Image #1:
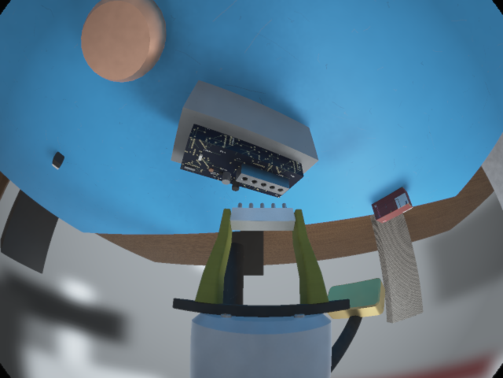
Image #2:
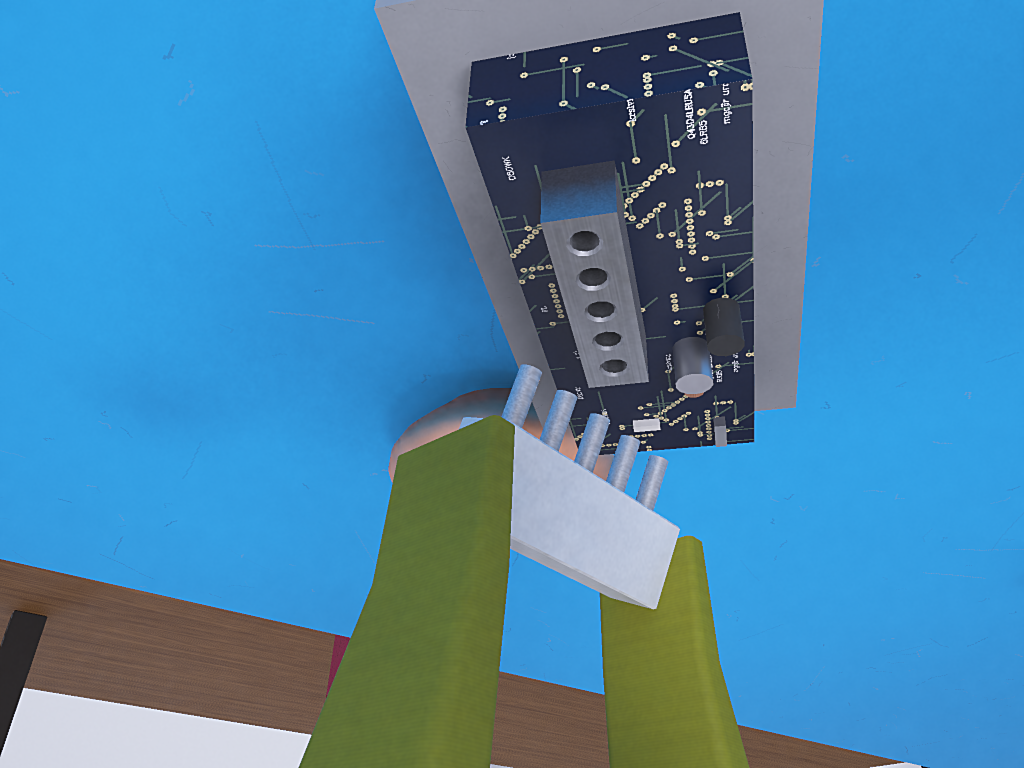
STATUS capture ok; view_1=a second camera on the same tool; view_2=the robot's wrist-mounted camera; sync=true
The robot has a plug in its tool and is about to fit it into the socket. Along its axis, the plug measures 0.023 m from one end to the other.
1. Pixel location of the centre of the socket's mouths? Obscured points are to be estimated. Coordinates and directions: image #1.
[263, 184]
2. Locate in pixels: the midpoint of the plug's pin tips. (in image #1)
[262, 204]
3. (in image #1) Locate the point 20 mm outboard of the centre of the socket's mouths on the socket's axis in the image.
[263, 207]
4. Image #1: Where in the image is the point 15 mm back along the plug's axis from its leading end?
[262, 218]
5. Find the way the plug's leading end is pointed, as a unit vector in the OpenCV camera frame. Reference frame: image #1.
[0.03, -0.53, 0.85]
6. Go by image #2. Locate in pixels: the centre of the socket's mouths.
[601, 311]
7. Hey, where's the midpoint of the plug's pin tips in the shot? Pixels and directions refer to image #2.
[600, 417]
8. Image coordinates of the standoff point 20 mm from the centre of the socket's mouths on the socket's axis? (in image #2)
[604, 419]
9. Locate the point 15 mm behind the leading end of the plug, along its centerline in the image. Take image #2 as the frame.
[567, 512]
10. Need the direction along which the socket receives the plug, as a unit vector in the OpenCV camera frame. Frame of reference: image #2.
[0.03, -0.83, 0.55]
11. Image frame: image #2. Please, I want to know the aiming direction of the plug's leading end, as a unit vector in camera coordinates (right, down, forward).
[0.34, -0.90, 0.28]
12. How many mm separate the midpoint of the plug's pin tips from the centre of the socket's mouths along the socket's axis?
18.5 mm
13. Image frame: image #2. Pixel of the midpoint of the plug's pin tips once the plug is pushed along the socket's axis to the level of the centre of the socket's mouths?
[597, 319]
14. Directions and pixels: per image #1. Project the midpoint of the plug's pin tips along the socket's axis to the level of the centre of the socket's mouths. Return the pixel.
[261, 183]
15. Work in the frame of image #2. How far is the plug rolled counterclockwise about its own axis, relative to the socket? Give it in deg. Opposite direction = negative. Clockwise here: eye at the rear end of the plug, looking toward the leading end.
+27
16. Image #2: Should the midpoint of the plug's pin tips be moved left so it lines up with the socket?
No
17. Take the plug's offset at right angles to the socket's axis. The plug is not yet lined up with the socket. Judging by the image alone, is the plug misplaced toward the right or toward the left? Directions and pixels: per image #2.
Toward the left
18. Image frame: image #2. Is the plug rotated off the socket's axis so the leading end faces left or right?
Right
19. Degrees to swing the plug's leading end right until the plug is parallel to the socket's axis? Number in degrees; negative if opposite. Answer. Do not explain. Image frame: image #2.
-19
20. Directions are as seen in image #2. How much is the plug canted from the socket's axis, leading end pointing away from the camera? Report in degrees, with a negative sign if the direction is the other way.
-14
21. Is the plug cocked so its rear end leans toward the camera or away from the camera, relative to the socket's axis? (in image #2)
Away
